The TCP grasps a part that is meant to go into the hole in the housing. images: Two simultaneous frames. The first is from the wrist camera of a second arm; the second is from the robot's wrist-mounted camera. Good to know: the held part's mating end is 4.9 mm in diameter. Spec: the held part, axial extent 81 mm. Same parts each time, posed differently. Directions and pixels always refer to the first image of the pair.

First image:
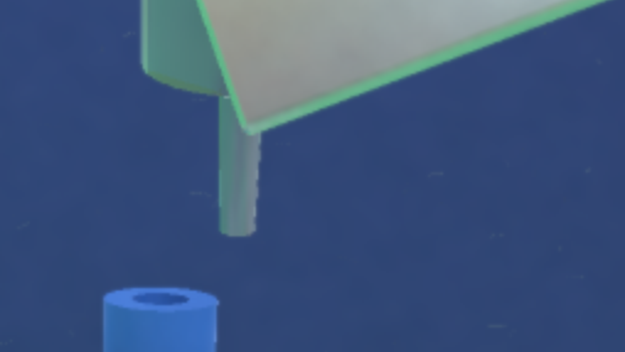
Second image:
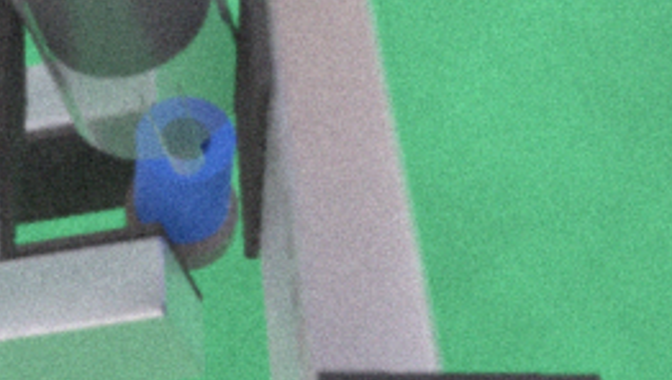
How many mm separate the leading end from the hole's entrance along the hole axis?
8 mm

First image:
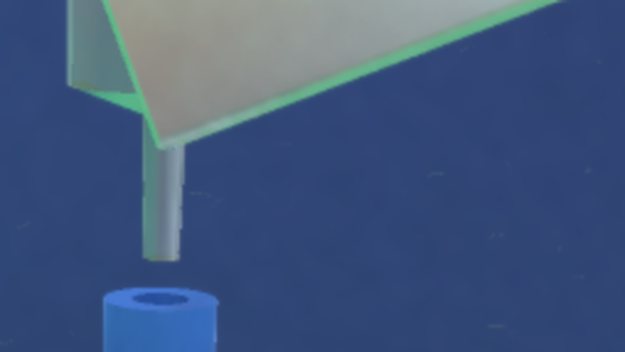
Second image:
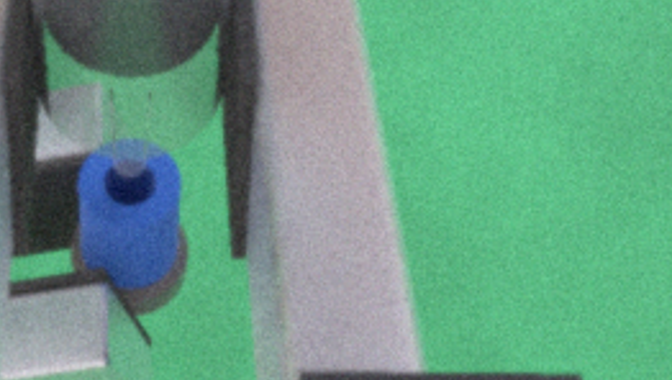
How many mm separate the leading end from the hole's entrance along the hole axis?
5 mm

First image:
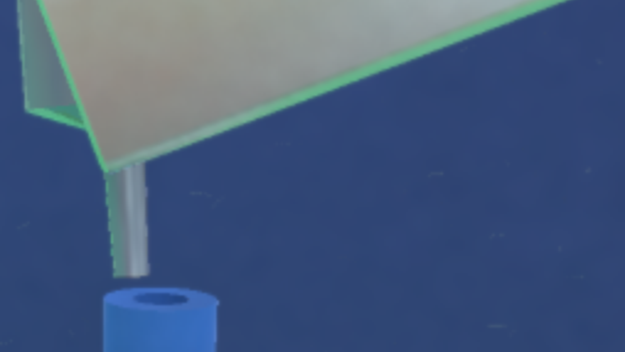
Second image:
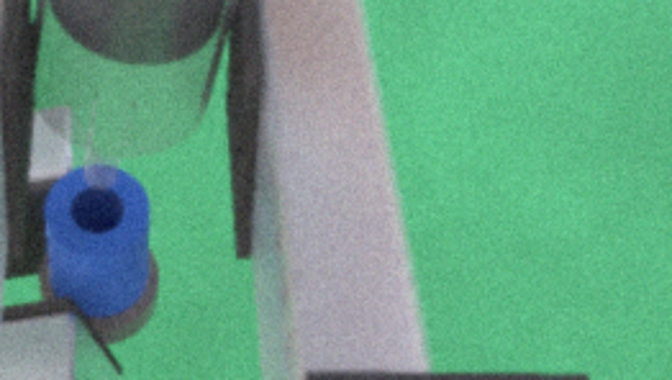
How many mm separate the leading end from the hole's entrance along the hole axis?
3 mm

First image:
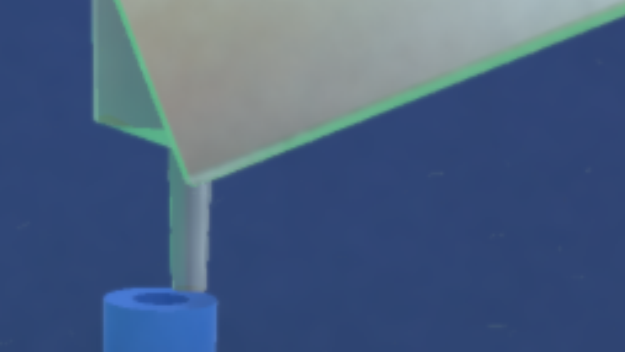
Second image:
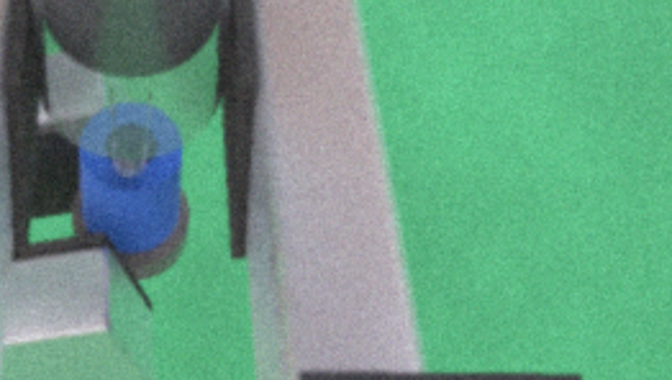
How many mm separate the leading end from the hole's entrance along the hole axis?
1 mm

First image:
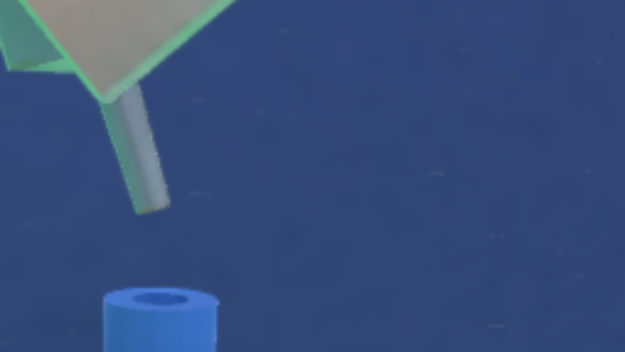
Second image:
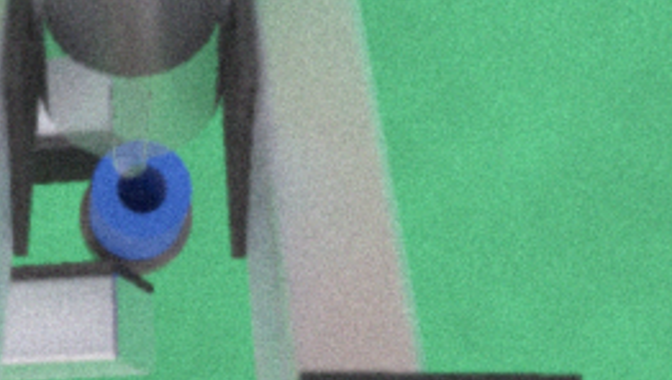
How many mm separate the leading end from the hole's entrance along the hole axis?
11 mm

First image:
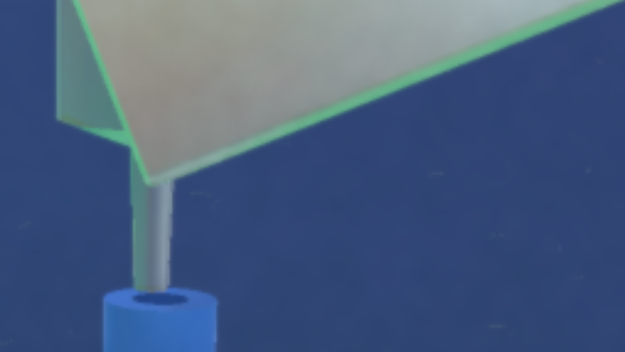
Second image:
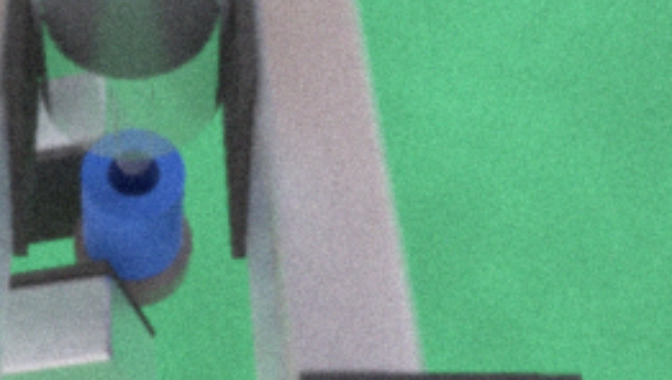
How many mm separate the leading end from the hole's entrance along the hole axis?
1 mm
